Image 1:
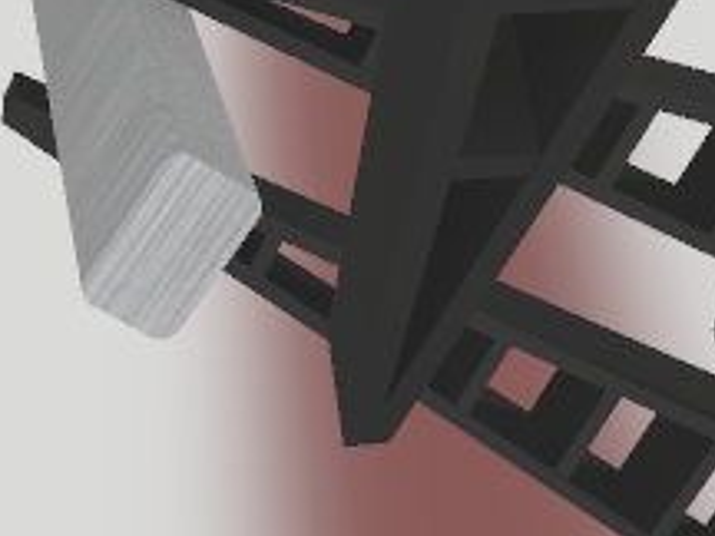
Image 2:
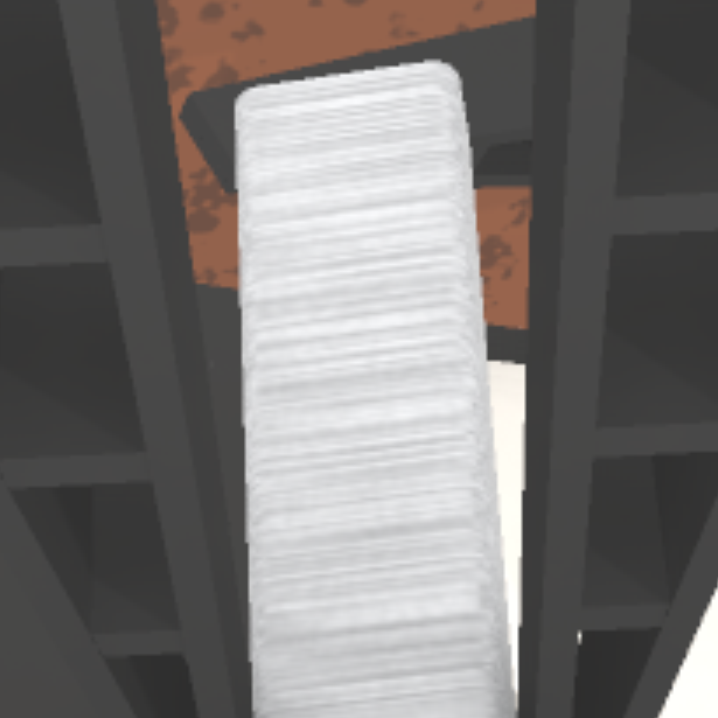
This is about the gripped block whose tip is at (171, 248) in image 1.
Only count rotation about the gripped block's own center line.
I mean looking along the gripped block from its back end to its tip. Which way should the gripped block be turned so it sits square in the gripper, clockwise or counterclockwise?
clockwise
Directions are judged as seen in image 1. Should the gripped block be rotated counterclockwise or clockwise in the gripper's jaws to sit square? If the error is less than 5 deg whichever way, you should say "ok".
counterclockwise
